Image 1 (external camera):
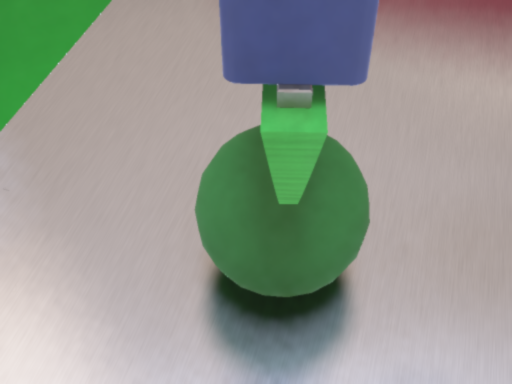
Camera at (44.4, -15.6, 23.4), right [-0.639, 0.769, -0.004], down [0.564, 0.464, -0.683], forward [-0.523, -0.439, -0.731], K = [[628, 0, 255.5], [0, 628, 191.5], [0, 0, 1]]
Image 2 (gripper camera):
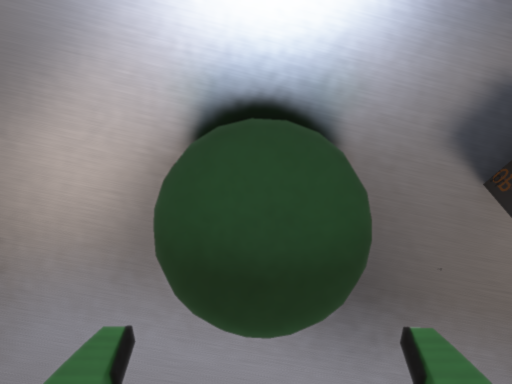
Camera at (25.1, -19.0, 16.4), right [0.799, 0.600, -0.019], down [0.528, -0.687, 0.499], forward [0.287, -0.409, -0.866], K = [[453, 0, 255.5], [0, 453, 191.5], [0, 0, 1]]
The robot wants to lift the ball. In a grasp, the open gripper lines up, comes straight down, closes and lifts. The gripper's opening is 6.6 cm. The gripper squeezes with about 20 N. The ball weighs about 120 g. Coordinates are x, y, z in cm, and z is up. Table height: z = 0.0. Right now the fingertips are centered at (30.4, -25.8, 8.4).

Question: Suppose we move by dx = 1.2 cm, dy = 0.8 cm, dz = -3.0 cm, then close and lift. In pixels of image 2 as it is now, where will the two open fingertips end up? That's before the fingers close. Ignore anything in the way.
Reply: (205, 261) and (421, 261)

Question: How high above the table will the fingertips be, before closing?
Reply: 5.4 cm

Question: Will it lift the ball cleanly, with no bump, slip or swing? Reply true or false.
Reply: false

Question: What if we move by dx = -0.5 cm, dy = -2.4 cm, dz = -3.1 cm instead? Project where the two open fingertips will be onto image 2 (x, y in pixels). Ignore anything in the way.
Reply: (107, 294) and (310, 295)
